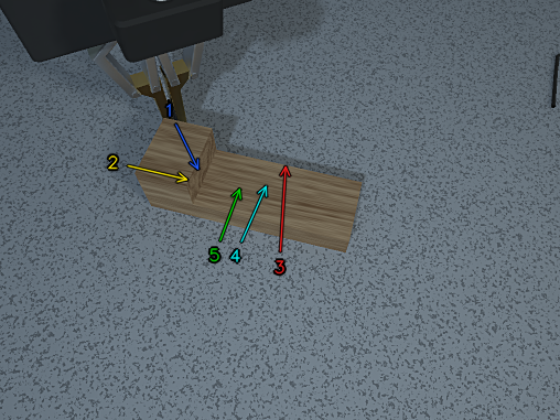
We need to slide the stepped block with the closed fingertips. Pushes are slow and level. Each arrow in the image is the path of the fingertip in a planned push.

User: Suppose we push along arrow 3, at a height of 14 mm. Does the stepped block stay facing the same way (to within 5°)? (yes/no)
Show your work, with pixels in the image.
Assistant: The push goes from (280, 251) to (285, 166).
In the image, it goes mostly up.
The center of mass is at (237, 186).
The push's line passes right of the center of mass.
Pushing up, right of the center of mass, turns it counterclockwise.
Answer: no
